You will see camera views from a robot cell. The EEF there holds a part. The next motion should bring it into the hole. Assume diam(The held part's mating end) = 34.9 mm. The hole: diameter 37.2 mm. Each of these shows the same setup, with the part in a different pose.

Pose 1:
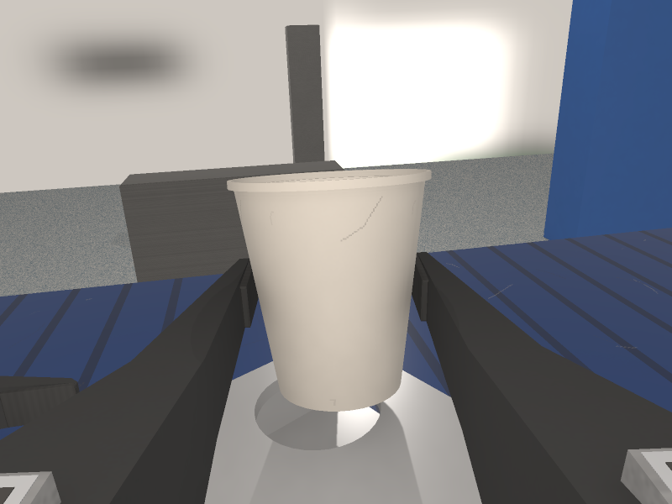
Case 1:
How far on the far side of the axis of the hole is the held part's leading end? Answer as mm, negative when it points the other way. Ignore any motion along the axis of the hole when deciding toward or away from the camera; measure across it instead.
0
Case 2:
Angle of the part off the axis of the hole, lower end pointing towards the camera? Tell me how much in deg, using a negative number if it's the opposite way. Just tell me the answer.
+10
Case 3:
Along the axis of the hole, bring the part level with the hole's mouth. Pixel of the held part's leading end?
(340, 404)
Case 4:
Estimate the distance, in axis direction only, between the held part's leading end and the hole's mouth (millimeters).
8 mm

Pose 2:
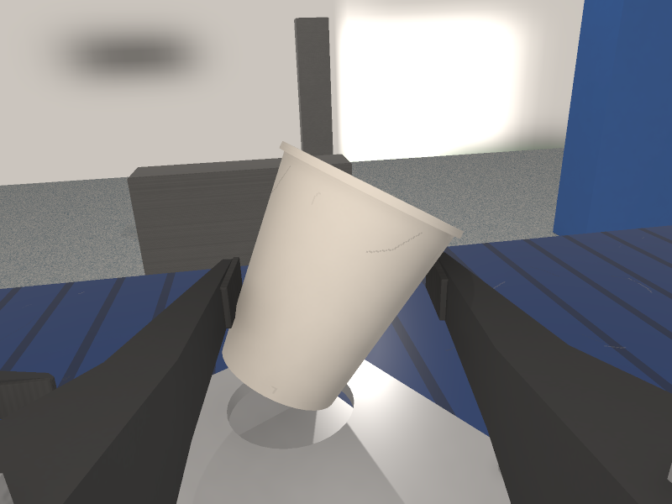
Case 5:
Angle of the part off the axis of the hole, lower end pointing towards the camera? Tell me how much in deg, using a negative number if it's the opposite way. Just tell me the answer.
+8
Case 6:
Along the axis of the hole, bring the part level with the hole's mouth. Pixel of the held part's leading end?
(282, 403)
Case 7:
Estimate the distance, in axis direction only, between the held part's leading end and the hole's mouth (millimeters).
11 mm

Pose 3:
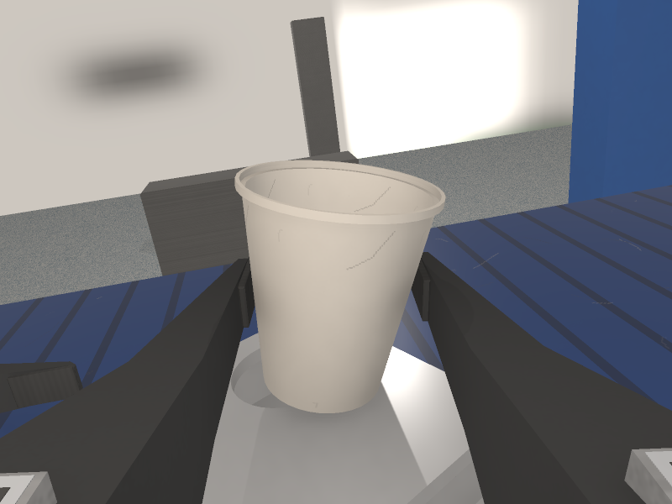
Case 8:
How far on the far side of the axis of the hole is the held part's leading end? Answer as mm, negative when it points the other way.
-12
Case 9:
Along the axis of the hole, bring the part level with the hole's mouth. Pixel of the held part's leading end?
(323, 385)
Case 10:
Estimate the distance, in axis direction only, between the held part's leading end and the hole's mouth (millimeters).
4 mm
